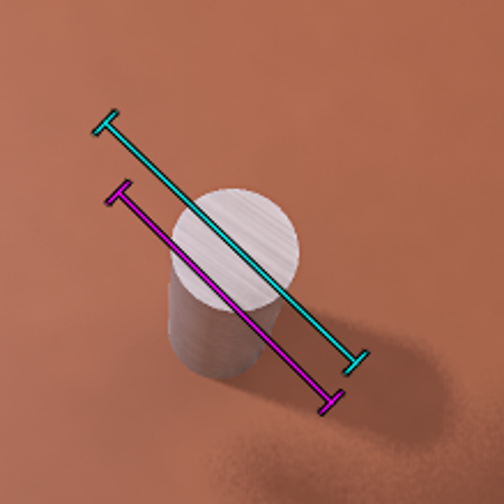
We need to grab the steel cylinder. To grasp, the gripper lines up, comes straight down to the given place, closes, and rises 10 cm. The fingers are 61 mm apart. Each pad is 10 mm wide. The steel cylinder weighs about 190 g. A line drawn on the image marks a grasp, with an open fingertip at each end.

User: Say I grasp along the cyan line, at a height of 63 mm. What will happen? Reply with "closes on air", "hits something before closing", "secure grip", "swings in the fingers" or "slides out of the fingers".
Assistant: closes on air
